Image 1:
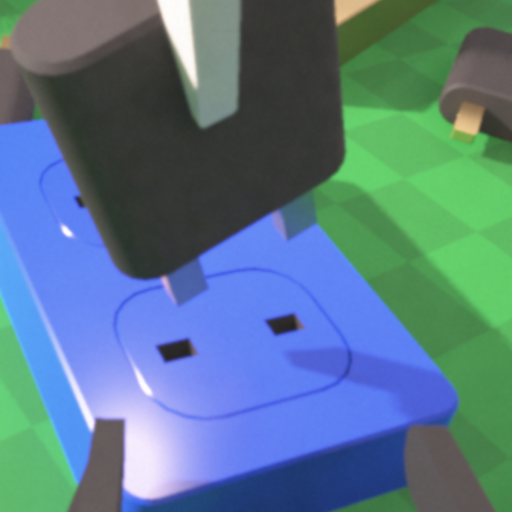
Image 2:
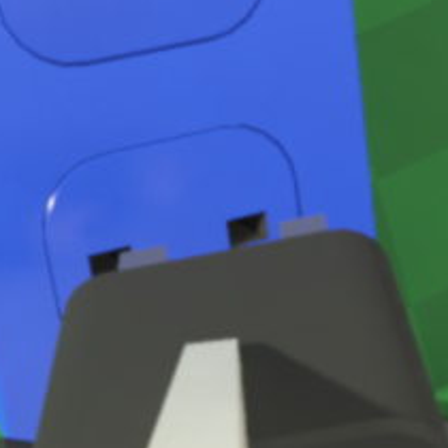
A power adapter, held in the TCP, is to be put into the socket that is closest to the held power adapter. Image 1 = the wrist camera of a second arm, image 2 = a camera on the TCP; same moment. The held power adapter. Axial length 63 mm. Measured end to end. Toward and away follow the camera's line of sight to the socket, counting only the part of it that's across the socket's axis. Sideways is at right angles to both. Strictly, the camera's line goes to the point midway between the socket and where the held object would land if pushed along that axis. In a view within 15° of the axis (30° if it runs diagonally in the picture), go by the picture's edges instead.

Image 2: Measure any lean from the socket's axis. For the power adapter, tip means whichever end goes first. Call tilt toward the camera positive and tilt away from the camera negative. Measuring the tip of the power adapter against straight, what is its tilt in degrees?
-14°
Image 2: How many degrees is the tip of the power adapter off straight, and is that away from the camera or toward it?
14°, away from the camera
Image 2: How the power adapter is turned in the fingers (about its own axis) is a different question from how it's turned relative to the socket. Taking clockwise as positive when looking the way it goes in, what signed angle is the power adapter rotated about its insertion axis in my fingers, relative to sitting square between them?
-5°
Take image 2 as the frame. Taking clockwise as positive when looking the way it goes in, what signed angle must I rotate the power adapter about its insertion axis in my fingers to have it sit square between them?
5°
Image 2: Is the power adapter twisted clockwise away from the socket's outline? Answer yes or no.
No
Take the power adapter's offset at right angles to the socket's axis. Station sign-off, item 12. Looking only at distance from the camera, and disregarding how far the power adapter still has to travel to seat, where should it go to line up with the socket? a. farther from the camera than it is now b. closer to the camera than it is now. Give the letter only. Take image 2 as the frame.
a
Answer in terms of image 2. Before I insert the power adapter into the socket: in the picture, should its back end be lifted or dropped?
Lifted
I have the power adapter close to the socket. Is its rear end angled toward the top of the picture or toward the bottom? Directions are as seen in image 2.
Bottom
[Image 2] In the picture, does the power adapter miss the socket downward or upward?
It misses upward in the picture.
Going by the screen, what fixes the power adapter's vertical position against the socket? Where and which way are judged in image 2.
Bring it lower
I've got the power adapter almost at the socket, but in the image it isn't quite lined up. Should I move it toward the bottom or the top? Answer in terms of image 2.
bottom
